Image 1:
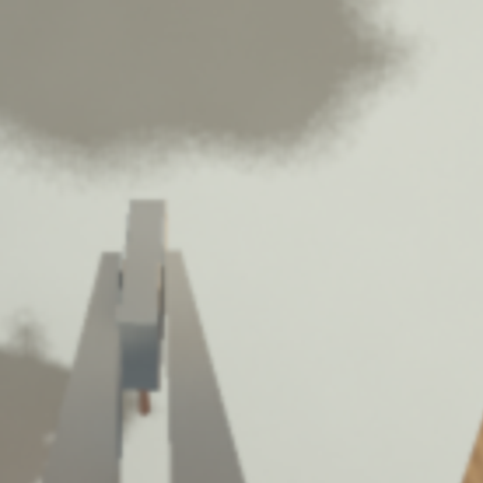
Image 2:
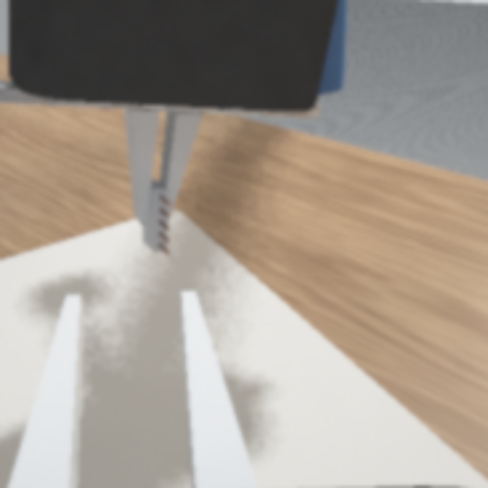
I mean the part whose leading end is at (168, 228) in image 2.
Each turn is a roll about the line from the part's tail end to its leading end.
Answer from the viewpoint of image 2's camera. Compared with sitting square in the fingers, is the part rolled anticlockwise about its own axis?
Yes

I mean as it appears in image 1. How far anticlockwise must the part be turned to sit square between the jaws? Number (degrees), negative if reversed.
+4.2

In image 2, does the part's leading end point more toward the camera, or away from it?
Toward
